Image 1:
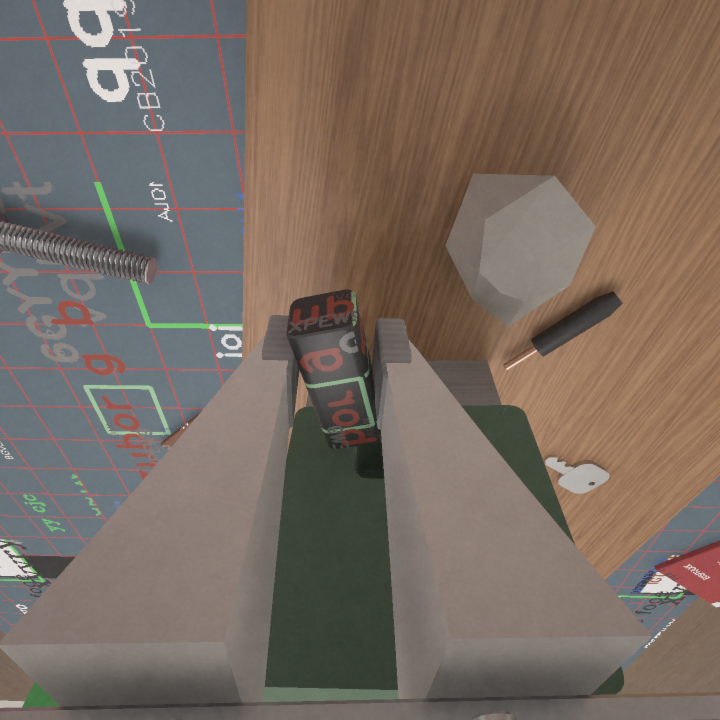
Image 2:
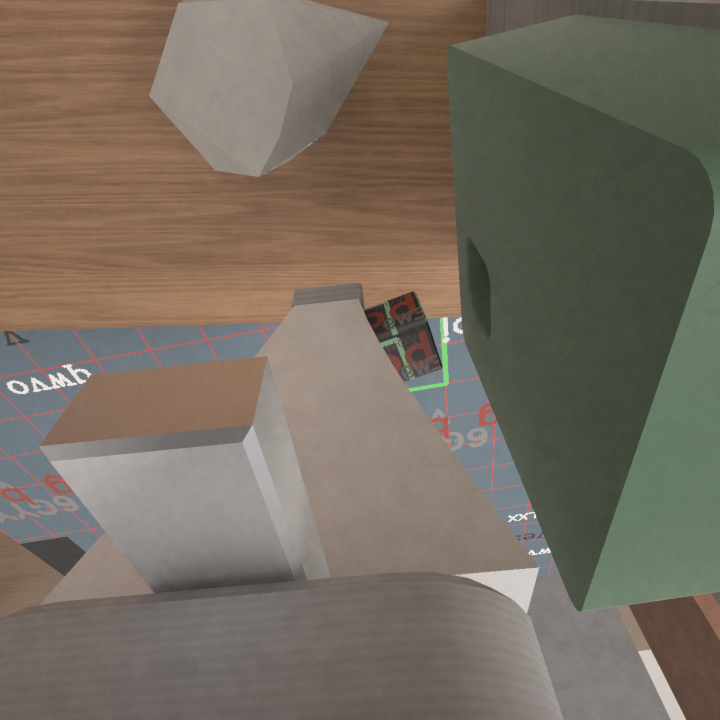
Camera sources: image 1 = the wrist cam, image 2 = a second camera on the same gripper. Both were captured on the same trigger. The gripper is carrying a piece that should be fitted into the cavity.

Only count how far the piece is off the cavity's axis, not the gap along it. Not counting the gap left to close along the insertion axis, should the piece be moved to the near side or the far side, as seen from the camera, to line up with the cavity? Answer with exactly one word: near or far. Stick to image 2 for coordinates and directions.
near
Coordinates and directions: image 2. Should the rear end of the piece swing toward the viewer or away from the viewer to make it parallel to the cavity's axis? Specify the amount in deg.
Toward, 3 deg
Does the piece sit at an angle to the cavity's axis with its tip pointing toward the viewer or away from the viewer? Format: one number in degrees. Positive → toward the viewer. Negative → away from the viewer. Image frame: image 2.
3
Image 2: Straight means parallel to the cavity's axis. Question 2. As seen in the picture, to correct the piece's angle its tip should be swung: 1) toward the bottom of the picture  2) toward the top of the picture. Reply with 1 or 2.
1
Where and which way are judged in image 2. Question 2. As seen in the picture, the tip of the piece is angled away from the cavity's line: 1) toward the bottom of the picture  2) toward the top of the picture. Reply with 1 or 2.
2
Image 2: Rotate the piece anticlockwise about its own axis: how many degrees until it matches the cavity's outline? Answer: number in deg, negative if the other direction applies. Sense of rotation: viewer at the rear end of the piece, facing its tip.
-4
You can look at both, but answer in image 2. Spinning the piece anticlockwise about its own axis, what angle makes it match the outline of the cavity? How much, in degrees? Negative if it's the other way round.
-4
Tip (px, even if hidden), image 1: (355, 424)
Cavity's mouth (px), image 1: (386, 451)
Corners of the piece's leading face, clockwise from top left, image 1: (329, 409), (379, 400), (383, 441), (329, 449)
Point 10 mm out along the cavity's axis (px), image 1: (386, 430)
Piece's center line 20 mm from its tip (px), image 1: (341, 378)
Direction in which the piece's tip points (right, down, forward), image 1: [0.19, 0.75, 0.63]
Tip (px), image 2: (428, 328)
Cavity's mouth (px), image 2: (477, 287)
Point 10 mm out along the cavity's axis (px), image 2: (438, 295)
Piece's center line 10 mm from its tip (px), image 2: (393, 341)
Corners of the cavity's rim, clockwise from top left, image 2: (465, 232), (489, 272), (490, 344), (468, 299)
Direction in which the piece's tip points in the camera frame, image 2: [0.93, -0.33, -0.14]
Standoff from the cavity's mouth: 13.4 mm
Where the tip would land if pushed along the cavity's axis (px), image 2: (479, 319)
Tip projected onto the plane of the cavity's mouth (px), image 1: (357, 452)
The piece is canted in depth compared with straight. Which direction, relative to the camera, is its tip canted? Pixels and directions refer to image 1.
Away from the camera
